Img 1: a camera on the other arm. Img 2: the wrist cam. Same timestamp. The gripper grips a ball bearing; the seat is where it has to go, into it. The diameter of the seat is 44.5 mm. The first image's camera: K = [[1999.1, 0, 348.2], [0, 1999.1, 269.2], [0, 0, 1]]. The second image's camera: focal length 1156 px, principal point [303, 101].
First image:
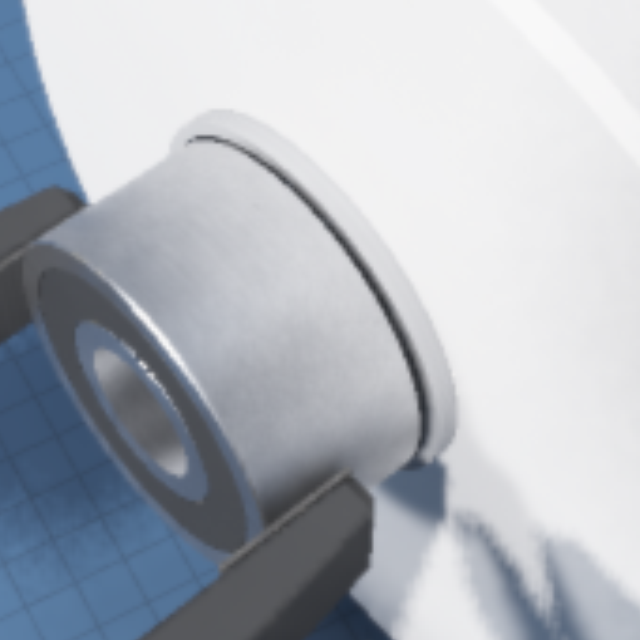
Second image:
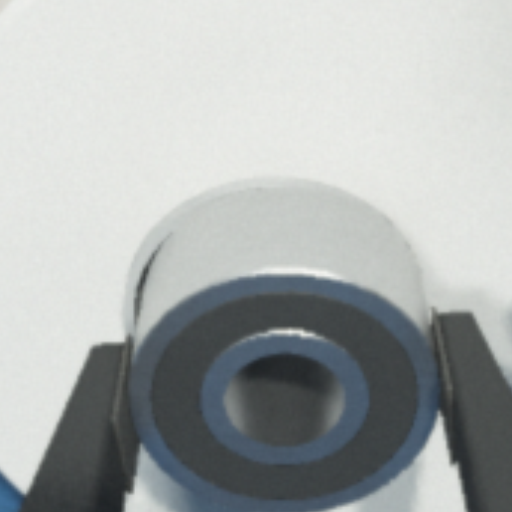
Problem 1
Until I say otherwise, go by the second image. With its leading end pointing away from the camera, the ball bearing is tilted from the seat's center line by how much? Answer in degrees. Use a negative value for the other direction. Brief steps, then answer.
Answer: If it were straight, the ball bearing would be seen about 38° from end-on
It's seen about 36° from end-on
Its rear end leans 38 - 36 = 2° closer to the camera, so its leading end points farther from the camera
Answer: 2

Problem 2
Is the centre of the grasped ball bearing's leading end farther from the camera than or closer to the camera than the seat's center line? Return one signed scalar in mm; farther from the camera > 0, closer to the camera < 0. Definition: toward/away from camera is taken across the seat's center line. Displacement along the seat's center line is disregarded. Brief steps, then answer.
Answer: The second image: leading end at [284, 307], seat at [274, 315]
The first image: leading end at [290, 307], seat at [297, 300]
Let g be the gap along the axis, d the offset away from the second image's camera, and s the offset to the right in the second image
s ≈ 1.5 mm
In the second image it looks -1.2 mm out along the axis: 0.62 g + 0.79 d - 0.01 s = -1.2
In the first image it looks 1.1 mm out along the axis: 0.94 g + 0.32 d - 0.12 s = 1.1
Solving: g = 2.6 mm, d = -3.5 mm
Answer: -3.5

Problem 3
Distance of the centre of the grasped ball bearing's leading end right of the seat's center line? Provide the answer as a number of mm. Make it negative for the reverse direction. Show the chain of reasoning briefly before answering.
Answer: Leading end at [284, 307], seat at [274, 315]
Gap along the axis ≈ 2.6 mm
Pushed straight in, it lands at [284, 297]
Its miss has a component of 9.7 px right
Scale that way ≈ 6.35 px/mm
Offset = 9.7 / 6.35 = 1.5 mm
Answer: 1.5

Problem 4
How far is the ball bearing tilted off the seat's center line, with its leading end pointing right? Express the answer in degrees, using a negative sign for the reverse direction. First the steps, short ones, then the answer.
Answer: Leading end at [284, 307]
20 mm back along its center line: [284, 394]
If it were straight, that would be at [286, 397]
The difference has a component of 1.2 px left
At about 7.18 px/mm, that's 1.2 / 7.18 = 0.2 mm
Its rear end leans asin(0.2 / 20) = 1° that way, so its leading end points right
Answer: 1
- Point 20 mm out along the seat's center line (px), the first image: [160, 399]
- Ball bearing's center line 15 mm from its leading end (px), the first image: [185, 380]
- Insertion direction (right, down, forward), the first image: [0.75, -0.54, 0.37]
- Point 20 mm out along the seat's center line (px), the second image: [275, 403]
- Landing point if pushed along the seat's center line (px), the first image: [307, 295]
